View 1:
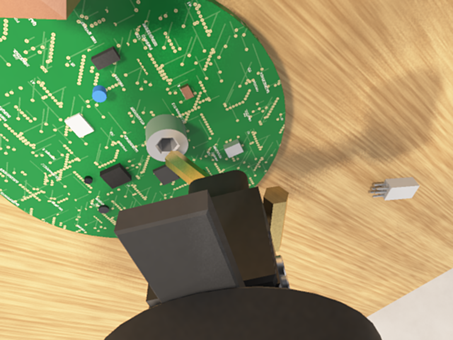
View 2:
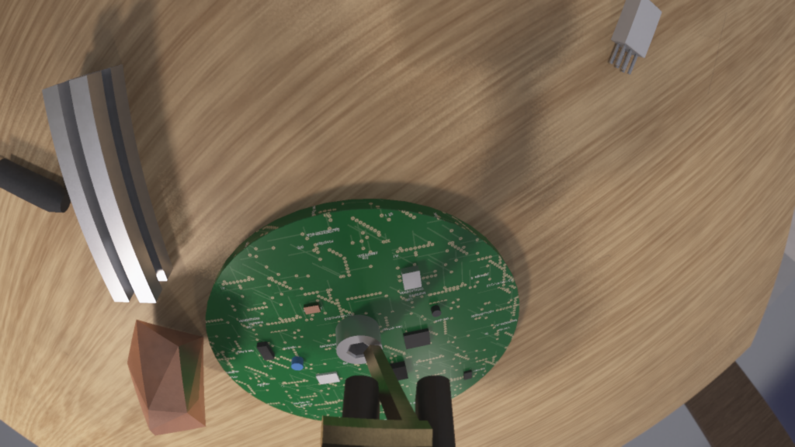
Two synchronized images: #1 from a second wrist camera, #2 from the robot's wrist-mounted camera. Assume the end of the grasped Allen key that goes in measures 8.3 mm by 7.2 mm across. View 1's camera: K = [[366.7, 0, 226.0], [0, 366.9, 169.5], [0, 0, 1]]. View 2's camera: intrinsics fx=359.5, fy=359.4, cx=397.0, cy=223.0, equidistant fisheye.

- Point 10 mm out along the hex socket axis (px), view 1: (169, 161)
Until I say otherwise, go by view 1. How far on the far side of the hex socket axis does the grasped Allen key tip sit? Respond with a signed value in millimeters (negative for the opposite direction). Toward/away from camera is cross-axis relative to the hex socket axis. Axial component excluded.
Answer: 5.3
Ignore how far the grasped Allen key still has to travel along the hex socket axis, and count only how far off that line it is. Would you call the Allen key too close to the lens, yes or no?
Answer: No
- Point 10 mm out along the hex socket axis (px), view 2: (361, 371)
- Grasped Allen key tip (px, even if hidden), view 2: (373, 353)
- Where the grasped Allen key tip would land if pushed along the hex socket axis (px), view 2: (373, 349)
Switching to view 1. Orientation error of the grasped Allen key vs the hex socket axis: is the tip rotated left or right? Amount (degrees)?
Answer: Left, 30.8°
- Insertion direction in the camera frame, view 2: [-0.14, -0.51, 0.85]
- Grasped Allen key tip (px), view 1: (171, 157)
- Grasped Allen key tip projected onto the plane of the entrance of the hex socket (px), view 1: (171, 154)
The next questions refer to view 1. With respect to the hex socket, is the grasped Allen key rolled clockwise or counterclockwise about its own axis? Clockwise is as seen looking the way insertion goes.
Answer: Clockwise
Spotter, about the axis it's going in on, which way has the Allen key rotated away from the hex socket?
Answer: Clockwise
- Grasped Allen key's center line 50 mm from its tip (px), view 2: (401, 418)
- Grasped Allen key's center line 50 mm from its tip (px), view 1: (252, 221)
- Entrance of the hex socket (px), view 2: (359, 350)
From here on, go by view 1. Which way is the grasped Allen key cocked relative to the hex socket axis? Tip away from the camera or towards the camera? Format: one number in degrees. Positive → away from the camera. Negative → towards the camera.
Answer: 2.6
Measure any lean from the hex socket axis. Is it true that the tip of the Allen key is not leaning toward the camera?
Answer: Yes
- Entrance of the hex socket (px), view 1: (167, 146)
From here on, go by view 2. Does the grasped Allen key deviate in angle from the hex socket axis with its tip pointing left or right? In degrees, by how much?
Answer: Left, 5.0°
